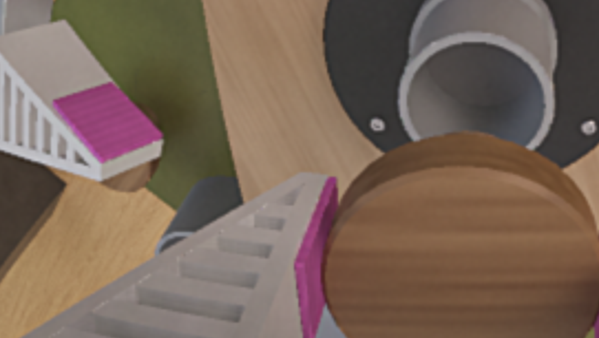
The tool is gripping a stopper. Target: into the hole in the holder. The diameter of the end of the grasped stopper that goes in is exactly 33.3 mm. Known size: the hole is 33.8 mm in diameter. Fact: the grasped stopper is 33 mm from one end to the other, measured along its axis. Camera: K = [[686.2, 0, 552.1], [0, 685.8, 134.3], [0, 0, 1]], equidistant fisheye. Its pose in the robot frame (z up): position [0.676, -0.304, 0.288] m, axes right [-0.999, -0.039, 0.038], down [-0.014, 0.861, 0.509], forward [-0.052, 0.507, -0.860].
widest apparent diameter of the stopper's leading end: 129 px
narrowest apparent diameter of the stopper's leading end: 110 px
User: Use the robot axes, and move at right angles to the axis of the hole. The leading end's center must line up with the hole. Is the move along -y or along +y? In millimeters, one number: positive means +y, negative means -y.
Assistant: -0.1
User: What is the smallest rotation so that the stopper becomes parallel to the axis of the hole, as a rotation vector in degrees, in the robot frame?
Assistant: [-3, 3, 0]
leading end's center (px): [466, 188]
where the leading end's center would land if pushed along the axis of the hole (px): [476, 106]
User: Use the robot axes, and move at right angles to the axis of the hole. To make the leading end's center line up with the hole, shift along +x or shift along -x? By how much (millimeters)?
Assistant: +x, 0.2 mm
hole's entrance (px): [475, 105]
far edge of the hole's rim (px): [468, 163]
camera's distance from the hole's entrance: 16.7 cm
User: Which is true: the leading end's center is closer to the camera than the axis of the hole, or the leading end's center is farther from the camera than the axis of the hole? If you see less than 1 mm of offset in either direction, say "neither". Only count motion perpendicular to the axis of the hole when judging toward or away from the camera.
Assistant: neither
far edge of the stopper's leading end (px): [460, 240]
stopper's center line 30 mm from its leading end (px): [463, 285]
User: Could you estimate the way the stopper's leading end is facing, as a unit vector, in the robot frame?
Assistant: [0.05, 0.06, -1.00]
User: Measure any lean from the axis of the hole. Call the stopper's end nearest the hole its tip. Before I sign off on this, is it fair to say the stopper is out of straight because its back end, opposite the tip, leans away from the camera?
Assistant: No
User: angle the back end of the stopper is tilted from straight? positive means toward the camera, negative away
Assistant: +4°
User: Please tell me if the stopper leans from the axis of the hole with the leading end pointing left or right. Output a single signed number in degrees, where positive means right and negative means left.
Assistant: -2
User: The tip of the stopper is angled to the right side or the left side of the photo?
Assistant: It is angled to the left side.
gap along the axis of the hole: 34.8 mm
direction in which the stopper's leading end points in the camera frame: [-0.09, -0.46, 0.88]
